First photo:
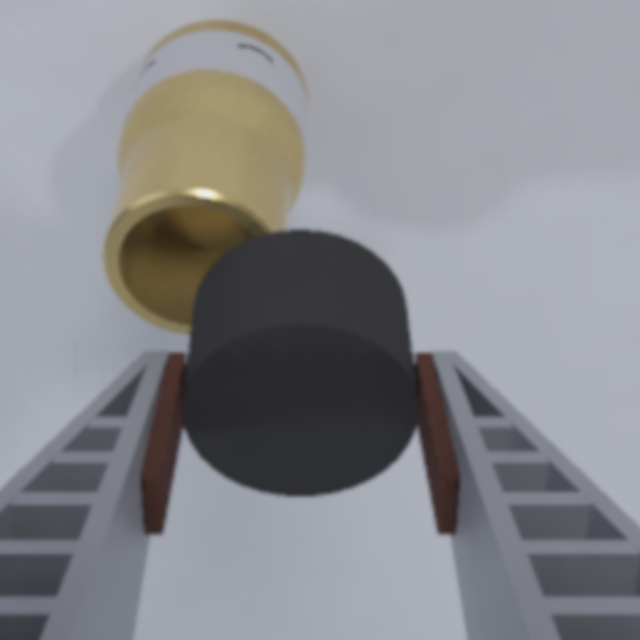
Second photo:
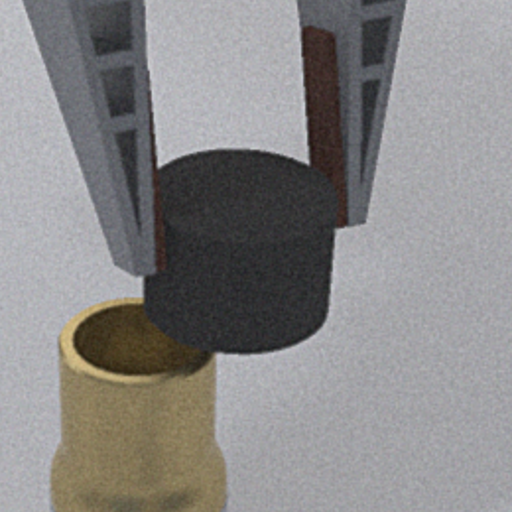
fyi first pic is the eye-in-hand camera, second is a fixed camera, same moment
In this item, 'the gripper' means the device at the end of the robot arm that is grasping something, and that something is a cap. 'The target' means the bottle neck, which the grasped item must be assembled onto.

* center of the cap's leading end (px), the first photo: [300, 317]
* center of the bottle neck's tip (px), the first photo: [192, 268]
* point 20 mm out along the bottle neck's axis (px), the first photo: [174, 369]
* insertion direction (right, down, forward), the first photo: [0.04, -0.66, 0.75]
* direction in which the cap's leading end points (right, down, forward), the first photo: [0.00, -0.65, 0.76]
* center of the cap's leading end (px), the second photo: [235, 304]
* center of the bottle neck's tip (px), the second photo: [137, 338]
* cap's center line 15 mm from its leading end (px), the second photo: [240, 216]
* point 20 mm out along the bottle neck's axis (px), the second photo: [136, 223]
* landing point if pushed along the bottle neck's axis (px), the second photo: [235, 329]
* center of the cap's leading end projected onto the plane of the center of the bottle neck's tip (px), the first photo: [301, 296]
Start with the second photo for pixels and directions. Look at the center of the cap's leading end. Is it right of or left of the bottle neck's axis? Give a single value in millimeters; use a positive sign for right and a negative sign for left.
14.5
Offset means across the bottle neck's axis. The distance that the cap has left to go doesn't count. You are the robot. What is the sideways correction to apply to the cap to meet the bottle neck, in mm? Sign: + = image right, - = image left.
-14.5 mm
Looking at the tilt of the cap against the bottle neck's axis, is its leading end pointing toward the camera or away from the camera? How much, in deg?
toward, 1°
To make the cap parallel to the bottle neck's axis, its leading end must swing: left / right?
right
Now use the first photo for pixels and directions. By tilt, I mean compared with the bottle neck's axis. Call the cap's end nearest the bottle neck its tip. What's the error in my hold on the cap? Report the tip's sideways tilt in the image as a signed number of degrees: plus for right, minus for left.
-2°
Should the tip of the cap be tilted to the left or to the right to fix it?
The tip should be tilted to the right.
